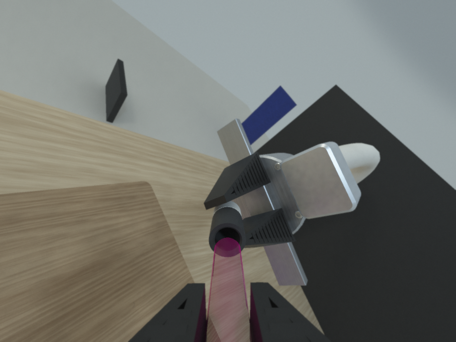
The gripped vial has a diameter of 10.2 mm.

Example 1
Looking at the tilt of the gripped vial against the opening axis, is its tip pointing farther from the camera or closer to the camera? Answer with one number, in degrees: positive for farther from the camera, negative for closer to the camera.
0
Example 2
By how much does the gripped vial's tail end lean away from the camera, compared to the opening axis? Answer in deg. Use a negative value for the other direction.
0
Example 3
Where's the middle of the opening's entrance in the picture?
(227,240)
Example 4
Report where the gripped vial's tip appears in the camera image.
(227,248)
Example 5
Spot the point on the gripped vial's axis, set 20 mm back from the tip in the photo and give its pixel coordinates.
(227,291)
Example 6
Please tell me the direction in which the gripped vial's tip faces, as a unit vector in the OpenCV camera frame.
[-0.01, -0.18, 0.98]
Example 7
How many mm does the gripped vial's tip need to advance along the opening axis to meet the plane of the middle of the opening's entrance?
5.6 mm
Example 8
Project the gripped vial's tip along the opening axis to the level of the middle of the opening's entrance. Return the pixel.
(227,240)
